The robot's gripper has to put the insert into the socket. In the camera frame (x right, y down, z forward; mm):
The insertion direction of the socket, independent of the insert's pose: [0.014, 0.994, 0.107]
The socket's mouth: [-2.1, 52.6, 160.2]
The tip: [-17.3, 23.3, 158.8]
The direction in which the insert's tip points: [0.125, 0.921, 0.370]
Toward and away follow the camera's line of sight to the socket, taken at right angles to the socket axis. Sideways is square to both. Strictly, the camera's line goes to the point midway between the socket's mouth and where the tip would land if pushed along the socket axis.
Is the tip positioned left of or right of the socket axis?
left
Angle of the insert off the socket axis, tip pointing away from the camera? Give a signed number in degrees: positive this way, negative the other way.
15
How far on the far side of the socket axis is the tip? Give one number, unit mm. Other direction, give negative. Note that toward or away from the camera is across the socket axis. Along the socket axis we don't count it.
2.7
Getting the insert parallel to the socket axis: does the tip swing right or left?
left
